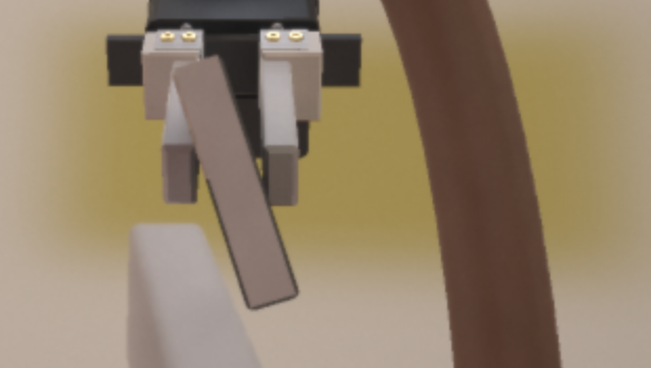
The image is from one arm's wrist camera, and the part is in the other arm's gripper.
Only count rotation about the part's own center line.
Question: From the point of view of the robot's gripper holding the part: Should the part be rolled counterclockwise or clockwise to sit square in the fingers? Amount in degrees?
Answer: 18° counterclockwise
